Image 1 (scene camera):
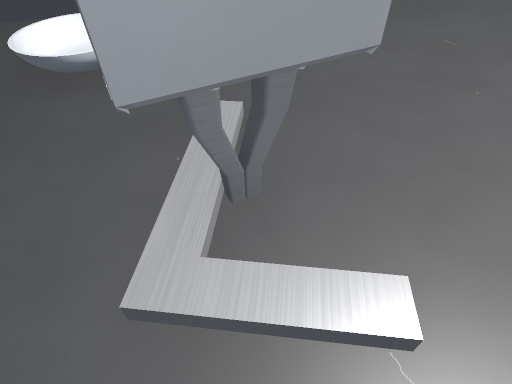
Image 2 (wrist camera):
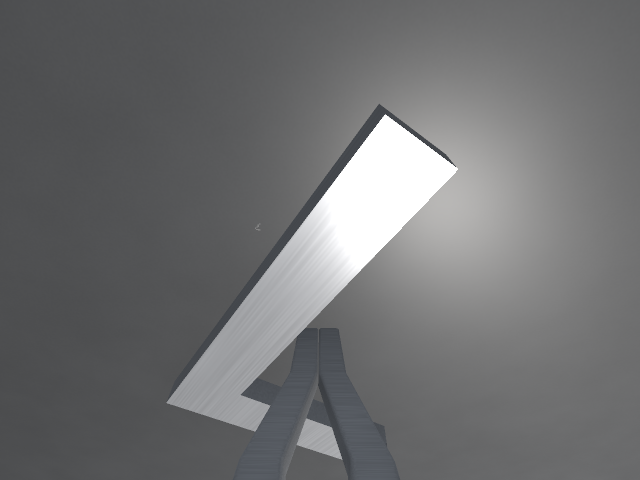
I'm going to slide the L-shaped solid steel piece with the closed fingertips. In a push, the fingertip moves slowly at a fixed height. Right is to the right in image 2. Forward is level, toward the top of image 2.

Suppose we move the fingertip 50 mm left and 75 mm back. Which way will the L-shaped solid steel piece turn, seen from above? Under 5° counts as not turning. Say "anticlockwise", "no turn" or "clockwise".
no turn
